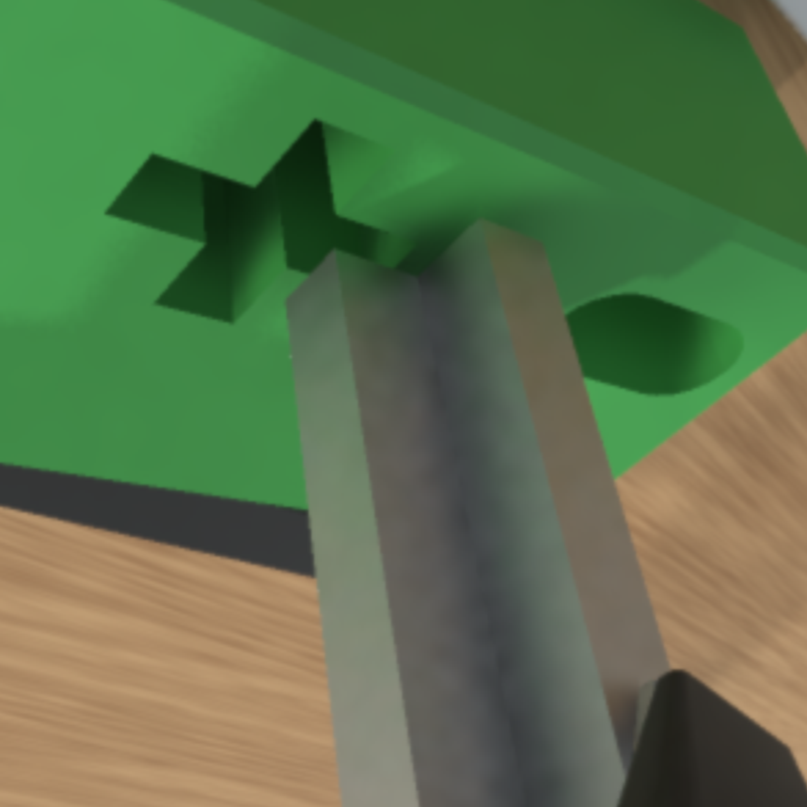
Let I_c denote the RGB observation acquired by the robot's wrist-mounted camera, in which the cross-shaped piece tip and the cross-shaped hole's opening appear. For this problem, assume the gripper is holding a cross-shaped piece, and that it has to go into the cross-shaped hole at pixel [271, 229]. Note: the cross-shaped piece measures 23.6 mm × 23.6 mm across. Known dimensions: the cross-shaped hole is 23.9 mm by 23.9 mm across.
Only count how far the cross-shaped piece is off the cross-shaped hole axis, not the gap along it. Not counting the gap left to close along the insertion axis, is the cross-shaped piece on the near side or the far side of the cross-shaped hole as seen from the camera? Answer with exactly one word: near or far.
far
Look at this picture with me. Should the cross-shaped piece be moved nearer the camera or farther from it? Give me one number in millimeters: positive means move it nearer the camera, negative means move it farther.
+10.8 mm
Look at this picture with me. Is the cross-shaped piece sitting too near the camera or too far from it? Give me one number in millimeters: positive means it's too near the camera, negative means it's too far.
-10.8 mm
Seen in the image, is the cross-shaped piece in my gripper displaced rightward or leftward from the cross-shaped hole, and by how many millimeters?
Rightward, 11.3 mm
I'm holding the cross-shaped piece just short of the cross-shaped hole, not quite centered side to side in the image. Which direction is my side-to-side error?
Rightward.
